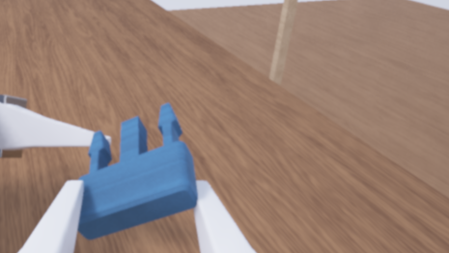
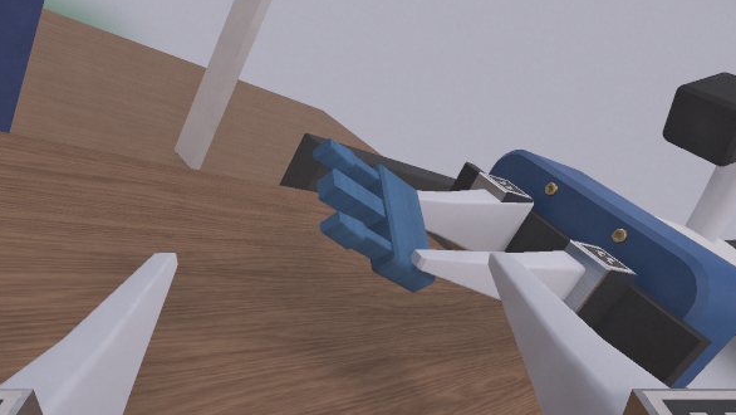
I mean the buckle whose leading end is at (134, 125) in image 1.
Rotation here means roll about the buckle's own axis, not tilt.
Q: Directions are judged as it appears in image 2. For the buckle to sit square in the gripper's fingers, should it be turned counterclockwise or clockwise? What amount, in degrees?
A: Counterclockwise, 26.2°

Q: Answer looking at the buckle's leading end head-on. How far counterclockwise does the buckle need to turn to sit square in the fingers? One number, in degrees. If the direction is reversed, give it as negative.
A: 26.2

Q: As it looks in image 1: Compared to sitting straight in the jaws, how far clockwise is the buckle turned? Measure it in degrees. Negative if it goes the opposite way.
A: -26.2
